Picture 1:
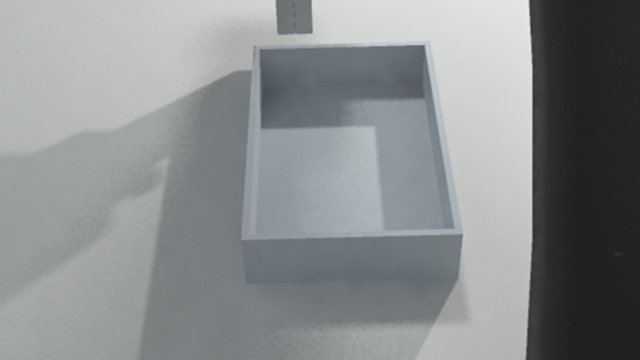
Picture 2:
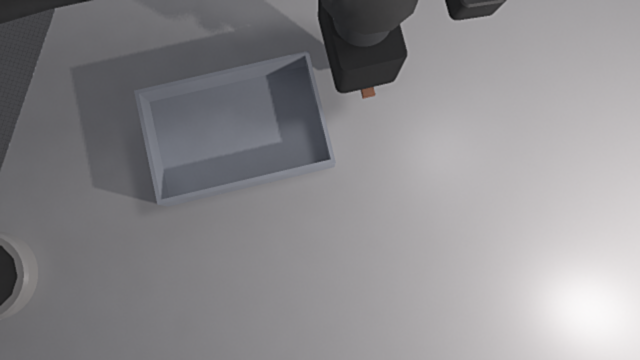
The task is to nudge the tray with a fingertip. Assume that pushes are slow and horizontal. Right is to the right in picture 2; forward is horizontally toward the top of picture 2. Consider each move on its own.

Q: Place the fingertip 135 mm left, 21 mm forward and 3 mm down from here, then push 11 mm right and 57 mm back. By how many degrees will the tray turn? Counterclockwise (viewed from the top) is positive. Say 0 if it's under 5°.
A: 0

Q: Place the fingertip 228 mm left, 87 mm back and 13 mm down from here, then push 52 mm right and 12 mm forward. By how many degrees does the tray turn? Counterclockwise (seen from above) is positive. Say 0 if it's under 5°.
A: 0

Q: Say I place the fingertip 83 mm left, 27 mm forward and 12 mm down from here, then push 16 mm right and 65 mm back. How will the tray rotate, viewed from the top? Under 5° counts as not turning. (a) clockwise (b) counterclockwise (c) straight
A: a

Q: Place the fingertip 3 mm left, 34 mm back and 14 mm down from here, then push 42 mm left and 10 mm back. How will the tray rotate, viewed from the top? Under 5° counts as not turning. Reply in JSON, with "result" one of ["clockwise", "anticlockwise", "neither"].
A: {"result": "neither"}

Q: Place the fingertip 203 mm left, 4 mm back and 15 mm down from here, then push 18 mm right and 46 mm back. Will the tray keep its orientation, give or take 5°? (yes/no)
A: no

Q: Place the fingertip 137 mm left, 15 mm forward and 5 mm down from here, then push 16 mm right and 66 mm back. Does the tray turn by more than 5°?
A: No.

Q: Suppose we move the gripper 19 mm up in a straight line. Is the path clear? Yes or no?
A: Yes

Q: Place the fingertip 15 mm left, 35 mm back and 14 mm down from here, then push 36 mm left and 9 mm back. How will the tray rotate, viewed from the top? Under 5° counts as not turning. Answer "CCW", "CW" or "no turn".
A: no turn

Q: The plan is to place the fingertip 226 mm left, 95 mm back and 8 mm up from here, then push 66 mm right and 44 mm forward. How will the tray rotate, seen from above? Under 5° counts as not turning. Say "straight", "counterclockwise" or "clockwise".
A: clockwise

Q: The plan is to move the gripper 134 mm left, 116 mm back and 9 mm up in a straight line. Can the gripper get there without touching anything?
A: No.

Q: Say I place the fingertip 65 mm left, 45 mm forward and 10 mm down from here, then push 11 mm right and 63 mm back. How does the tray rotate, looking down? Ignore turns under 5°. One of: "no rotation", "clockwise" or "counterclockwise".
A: clockwise

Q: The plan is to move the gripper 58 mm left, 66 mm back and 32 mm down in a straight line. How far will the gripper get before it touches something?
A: About 43 mm

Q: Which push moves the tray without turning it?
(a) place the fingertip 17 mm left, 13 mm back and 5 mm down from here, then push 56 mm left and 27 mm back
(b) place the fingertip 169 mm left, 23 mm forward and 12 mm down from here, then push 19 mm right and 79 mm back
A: (a)

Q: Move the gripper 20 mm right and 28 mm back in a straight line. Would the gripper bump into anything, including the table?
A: No

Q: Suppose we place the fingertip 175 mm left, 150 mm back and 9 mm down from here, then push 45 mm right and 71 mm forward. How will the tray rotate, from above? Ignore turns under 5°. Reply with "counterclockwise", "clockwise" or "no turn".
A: clockwise

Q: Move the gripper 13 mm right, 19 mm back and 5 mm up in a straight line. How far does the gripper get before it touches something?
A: All the way
